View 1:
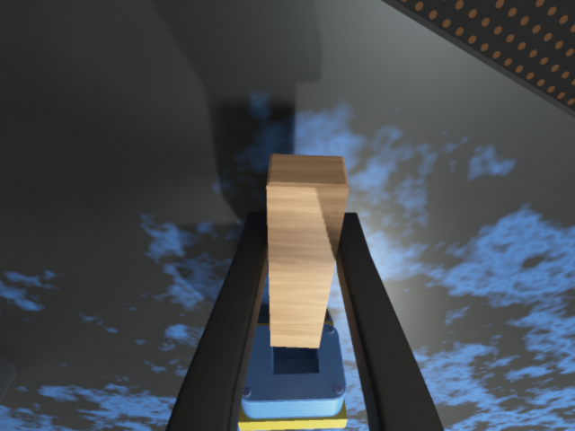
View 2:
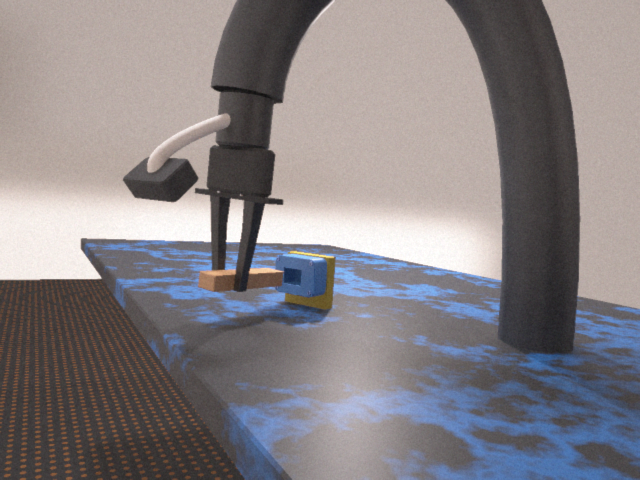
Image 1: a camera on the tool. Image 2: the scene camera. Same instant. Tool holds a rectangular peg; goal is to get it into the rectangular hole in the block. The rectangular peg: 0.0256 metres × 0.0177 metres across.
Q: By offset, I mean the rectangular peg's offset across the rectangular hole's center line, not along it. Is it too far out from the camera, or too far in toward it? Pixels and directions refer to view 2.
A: Too far in toward the camera, 1.0 mm.
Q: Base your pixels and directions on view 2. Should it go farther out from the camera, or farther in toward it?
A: Farther out from the camera, 1.0 mm.
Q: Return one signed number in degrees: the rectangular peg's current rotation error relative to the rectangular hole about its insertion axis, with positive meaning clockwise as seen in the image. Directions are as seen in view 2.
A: 3
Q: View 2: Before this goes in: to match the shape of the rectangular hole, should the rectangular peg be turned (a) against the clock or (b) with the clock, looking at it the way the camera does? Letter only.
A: a
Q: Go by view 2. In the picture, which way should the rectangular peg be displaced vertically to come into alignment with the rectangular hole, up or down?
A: Down
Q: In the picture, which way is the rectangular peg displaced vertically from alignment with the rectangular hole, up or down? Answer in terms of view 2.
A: Up
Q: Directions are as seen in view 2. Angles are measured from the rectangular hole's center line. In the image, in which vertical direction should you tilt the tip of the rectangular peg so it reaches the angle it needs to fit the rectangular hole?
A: Up
